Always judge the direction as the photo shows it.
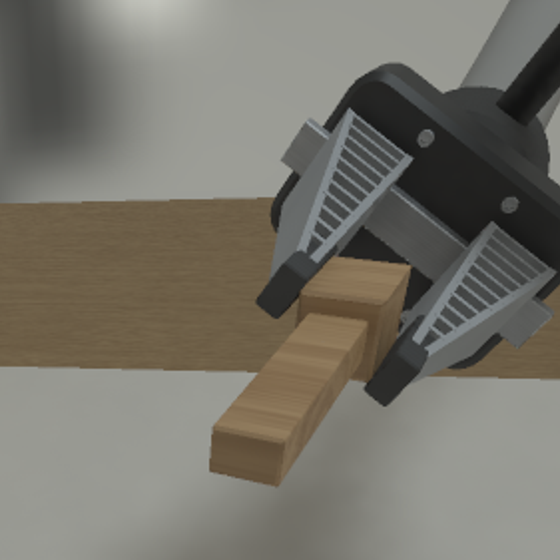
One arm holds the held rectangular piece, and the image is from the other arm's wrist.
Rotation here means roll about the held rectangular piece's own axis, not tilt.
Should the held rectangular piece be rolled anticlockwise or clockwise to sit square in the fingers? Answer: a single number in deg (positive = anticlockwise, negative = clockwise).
-30.4
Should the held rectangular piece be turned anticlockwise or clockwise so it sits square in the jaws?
Clockwise
